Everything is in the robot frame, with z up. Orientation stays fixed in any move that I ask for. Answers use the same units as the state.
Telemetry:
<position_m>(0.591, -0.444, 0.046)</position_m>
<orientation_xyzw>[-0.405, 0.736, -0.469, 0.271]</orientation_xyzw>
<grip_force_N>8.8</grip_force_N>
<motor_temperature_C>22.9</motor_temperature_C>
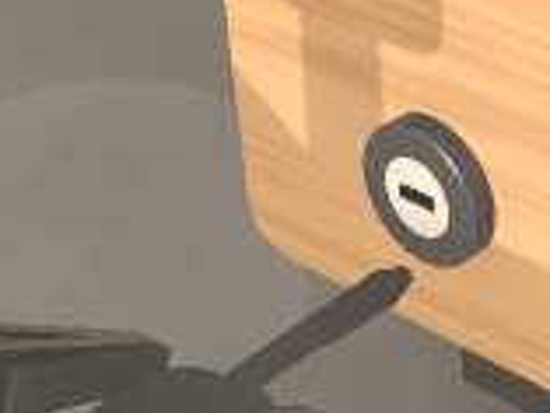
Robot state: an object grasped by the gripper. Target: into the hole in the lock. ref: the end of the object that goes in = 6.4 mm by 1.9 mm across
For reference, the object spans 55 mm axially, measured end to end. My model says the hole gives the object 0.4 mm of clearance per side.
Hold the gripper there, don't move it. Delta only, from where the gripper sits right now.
(0.000, 0.000, 0.000)
